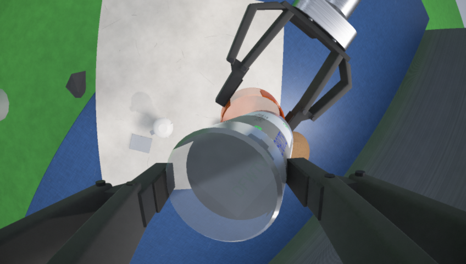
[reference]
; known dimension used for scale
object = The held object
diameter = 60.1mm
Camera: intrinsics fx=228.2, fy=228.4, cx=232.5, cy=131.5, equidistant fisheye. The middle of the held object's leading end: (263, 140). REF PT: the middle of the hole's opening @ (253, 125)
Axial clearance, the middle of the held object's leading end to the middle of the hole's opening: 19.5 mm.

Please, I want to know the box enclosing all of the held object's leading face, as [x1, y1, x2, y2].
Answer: [236, 112, 291, 167]

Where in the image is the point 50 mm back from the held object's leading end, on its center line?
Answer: (252, 152)

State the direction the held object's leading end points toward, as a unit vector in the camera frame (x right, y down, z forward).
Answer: [0.29, -0.15, 0.94]

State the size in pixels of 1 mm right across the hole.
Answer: 0.9

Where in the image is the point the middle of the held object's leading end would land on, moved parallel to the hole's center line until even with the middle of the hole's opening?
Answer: (260, 131)

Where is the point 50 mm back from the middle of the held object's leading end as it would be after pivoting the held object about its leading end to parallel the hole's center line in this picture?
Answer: (272, 170)

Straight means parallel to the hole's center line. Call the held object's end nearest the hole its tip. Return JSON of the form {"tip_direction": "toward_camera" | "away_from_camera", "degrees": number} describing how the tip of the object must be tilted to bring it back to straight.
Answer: {"tip_direction": "toward_camera", "degrees": 23}

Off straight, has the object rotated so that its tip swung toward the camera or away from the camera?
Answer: Away from the camera

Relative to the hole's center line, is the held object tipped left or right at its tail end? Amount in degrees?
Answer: left, 13°

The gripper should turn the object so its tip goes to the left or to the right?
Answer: So the tip goes to the left.

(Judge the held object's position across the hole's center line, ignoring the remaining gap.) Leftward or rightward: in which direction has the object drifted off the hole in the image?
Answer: Rightward

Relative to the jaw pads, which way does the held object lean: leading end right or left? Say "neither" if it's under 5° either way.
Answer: right

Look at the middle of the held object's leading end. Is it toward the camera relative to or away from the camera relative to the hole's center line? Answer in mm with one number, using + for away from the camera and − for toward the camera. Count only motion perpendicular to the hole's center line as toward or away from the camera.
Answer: 9

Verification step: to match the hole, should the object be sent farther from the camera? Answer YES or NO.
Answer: NO
